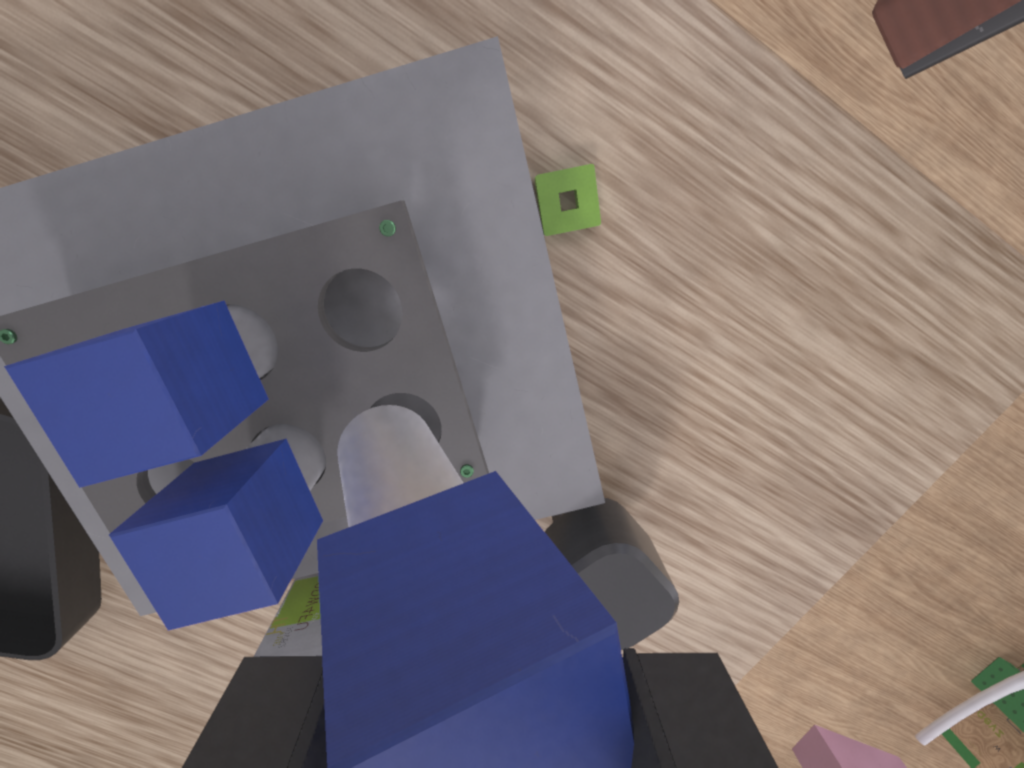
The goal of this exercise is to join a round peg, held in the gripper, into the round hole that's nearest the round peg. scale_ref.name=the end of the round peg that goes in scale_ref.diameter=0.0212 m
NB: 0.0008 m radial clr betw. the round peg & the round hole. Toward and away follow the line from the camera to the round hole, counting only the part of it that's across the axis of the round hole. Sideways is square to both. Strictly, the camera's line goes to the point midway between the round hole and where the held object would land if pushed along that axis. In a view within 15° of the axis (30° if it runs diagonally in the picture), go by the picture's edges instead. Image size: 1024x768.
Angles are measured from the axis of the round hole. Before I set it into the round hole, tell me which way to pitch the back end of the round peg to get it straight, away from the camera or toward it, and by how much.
Away from the camera by 9°
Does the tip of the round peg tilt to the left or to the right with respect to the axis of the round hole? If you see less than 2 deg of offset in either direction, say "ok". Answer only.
Left
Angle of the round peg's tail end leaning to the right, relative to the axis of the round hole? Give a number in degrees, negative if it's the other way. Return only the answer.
17
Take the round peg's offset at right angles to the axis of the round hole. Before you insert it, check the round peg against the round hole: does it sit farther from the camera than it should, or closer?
Closer
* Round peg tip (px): (386, 449)
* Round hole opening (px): (402, 429)
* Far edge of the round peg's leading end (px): (371, 491)
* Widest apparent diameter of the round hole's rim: 78 px
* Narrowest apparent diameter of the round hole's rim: 70 px
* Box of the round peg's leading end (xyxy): [337, 405, 432, 492]
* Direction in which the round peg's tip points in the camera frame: [-0.35, -0.29, 0.89]
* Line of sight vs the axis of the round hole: 25 deg
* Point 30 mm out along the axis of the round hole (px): (382, 479)
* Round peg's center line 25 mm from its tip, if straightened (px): (360, 510)
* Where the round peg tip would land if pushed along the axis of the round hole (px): (408, 399)
